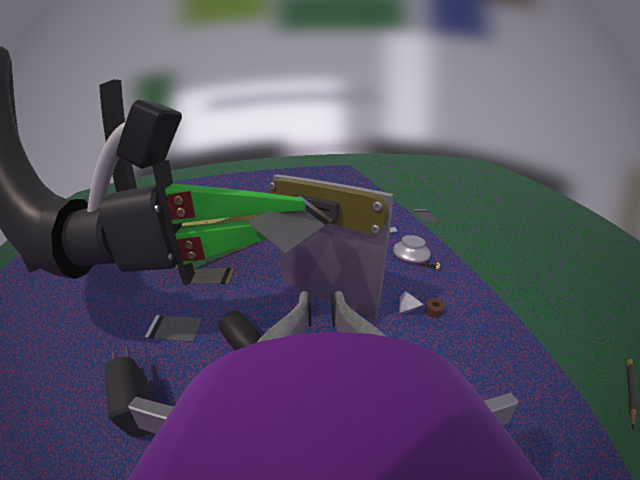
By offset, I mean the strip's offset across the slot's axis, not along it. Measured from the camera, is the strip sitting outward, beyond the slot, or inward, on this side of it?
Inward
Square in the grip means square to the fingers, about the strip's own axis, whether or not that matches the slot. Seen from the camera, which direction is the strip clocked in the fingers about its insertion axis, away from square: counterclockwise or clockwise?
clockwise
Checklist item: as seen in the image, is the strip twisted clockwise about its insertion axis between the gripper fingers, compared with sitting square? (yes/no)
Yes
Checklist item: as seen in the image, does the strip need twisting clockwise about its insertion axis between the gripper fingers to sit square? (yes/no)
No
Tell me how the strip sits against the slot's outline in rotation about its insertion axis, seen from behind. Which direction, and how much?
Clockwise, 26 degrees
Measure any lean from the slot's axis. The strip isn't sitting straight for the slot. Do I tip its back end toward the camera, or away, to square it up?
Away
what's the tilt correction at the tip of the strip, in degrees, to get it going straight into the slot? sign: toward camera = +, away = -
+3°
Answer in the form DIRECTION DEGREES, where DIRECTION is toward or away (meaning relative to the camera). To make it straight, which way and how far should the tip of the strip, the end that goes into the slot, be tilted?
toward 3
